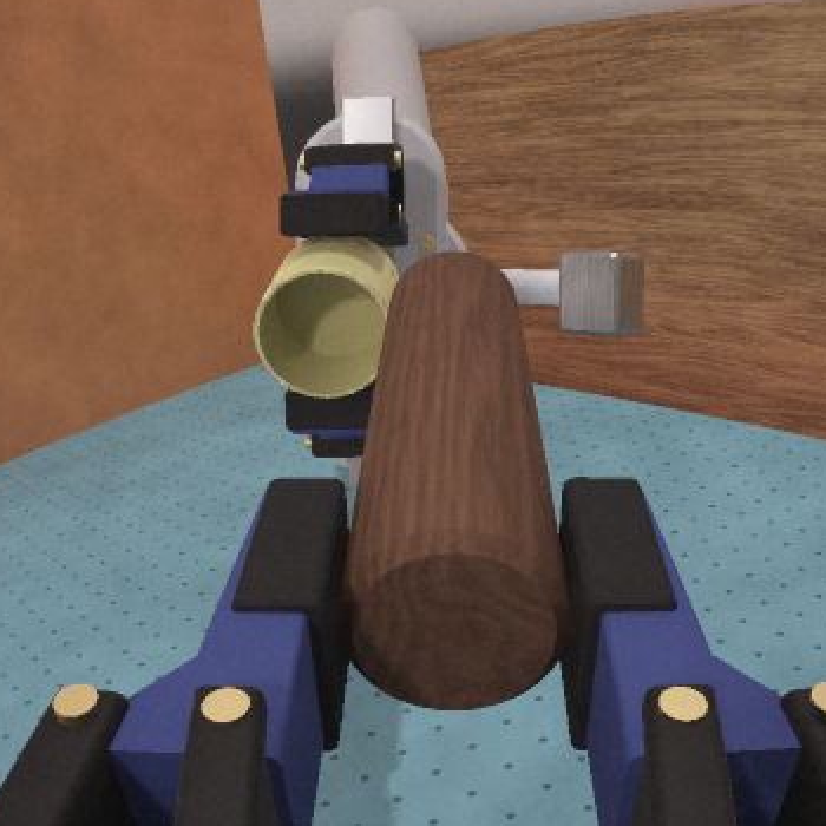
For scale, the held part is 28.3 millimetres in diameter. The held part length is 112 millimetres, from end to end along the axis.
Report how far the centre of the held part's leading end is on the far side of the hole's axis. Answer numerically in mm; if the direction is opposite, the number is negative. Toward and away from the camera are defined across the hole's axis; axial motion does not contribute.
-11.5
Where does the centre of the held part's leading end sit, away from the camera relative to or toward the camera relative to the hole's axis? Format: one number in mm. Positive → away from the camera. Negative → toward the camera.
-11.5
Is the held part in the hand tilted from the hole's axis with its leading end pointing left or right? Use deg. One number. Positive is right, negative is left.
0.0
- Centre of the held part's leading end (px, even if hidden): (453, 309)
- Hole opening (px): (323, 335)
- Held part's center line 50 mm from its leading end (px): (453, 406)
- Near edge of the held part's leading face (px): (464, 258)
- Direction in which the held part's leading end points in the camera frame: [-0.01, -0.58, 0.82]
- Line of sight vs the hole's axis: 22.8°
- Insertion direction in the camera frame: [-0.01, -0.58, 0.82]
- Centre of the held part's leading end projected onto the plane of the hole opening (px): (453, 308)
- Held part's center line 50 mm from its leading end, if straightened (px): (453, 406)
